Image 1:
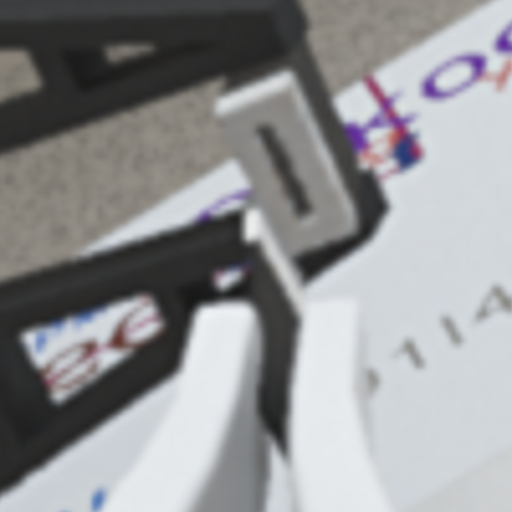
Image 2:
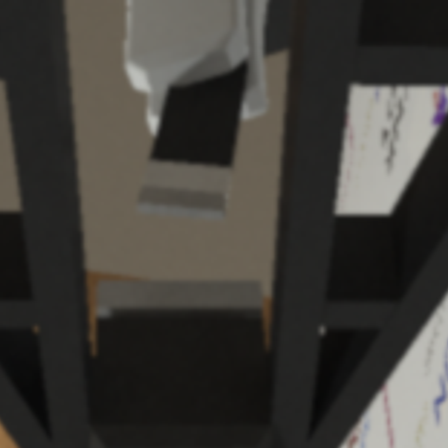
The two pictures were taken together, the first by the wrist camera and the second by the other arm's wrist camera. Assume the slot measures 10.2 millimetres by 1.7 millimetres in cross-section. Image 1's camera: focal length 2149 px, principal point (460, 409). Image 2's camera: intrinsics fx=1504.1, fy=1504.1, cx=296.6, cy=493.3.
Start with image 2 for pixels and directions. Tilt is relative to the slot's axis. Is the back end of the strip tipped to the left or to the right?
right

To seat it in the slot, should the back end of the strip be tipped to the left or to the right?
left

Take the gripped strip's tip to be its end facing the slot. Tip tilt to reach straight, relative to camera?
3° away from the camera.

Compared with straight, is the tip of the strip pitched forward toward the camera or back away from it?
The tip is pitched forward toward the camera.

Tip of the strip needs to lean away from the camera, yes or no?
Yes
